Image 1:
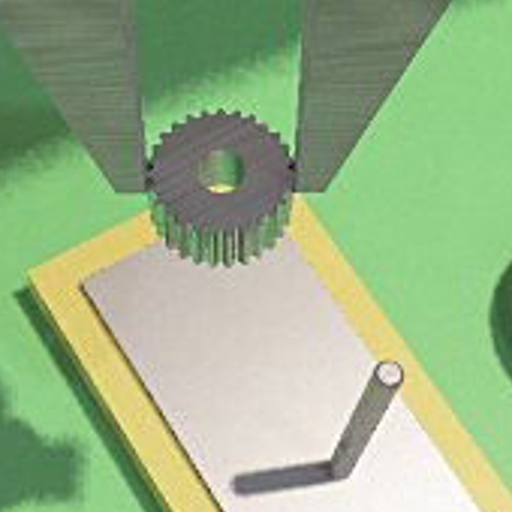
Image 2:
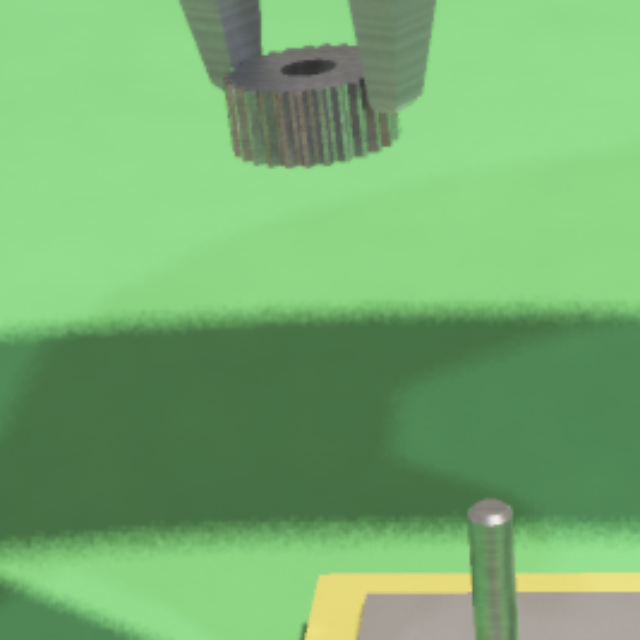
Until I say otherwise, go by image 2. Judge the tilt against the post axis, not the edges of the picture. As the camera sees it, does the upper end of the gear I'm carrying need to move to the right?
Yes
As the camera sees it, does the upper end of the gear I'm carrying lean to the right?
No
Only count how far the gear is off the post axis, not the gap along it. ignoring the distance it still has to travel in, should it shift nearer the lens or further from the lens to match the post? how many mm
nearer the lens, 28.7 mm
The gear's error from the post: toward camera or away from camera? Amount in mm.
Away from camera, 28.7 mm.
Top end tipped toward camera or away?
away
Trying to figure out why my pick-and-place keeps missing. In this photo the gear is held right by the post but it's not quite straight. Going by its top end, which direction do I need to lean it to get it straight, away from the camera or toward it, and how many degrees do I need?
Toward the camera, 4.2°
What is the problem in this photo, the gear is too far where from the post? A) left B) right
A
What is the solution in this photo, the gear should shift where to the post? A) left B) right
B
